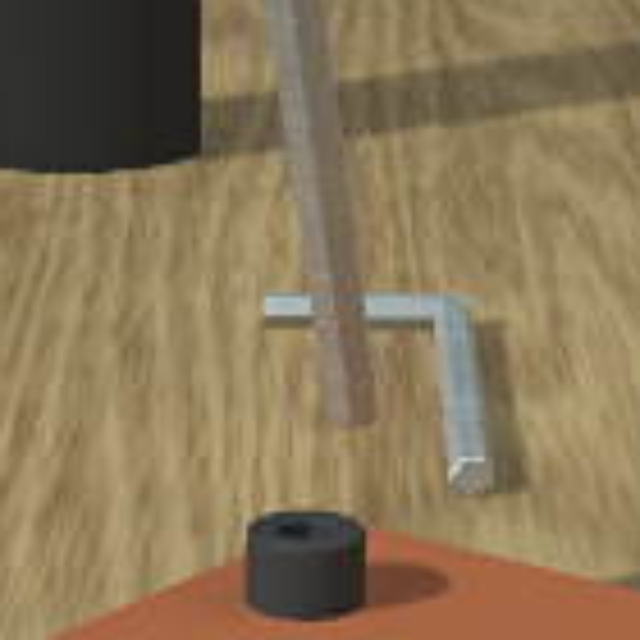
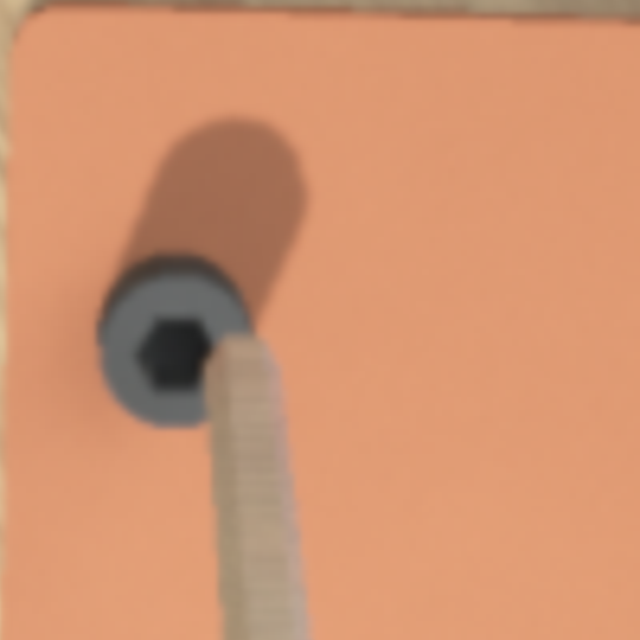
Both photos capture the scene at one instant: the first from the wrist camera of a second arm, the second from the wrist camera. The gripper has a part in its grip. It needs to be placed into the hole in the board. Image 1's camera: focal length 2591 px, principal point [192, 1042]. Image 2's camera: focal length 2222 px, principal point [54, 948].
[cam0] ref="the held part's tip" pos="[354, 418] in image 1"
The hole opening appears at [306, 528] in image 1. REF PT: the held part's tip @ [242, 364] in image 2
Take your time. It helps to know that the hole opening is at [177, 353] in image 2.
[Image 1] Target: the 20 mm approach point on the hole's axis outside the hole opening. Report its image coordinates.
[311, 335]

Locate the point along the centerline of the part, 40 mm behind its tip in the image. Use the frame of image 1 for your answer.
[298, 26]

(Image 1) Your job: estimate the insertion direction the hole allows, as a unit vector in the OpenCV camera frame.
[0.00, 0.87, 0.50]

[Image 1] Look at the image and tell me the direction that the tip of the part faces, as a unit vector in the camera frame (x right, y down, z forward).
[0.17, 0.74, 0.65]

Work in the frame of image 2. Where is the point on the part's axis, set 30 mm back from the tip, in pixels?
[262, 597]

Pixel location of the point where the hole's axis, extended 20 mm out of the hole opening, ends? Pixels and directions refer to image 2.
[191, 420]

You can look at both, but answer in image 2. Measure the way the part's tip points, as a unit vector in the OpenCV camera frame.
[0.02, -0.69, 0.72]

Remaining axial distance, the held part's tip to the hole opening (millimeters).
12 mm

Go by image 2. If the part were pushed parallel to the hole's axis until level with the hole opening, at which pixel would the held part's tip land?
[231, 327]

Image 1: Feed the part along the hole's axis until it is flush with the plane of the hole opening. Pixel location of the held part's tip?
[350, 531]

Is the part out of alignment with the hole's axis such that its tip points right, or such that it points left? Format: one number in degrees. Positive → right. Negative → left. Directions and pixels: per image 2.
1

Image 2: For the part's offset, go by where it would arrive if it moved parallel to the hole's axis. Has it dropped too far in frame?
No

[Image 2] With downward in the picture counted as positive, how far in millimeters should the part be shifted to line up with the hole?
+2 mm

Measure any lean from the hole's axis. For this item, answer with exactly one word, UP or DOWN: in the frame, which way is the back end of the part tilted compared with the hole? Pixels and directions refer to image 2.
DOWN

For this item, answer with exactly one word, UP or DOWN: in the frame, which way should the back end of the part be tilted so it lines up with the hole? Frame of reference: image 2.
UP
